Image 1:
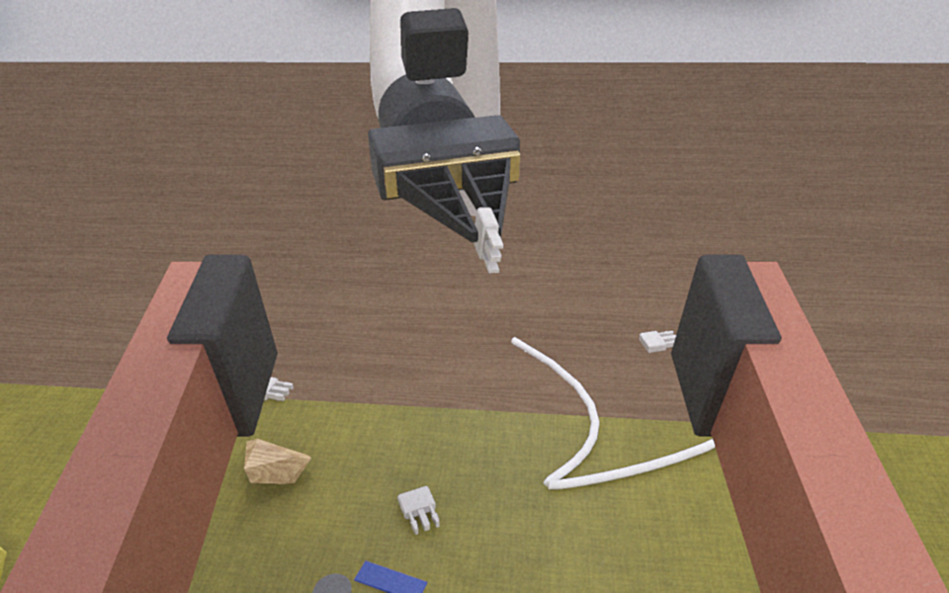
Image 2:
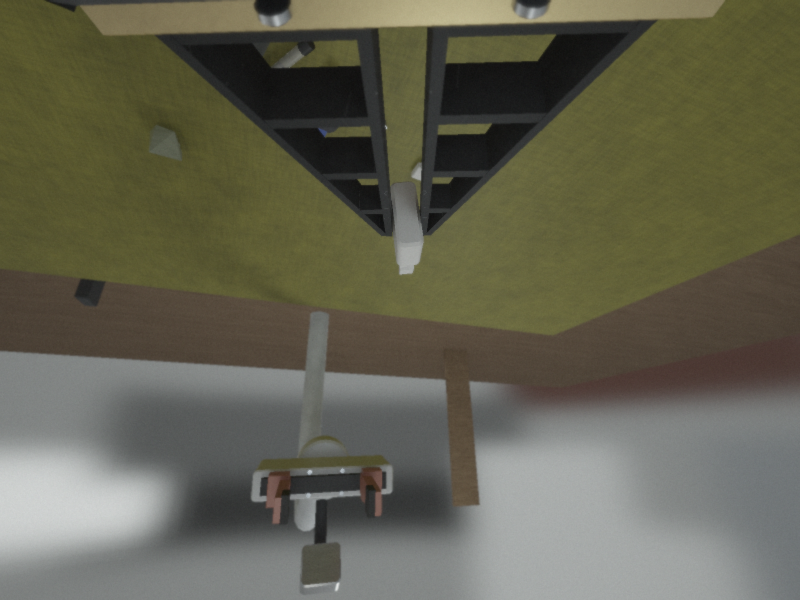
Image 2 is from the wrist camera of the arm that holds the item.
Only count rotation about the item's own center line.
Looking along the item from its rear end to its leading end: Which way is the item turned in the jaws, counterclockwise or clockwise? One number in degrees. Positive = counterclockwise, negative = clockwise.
6

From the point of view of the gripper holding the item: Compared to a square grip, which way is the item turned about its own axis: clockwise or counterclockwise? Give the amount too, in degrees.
Counterclockwise, 6 degrees

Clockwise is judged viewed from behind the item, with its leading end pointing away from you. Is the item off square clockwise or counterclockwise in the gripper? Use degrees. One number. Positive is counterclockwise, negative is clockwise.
6

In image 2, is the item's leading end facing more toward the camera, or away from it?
Away

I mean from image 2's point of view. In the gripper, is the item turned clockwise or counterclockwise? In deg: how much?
Counterclockwise, 6 degrees
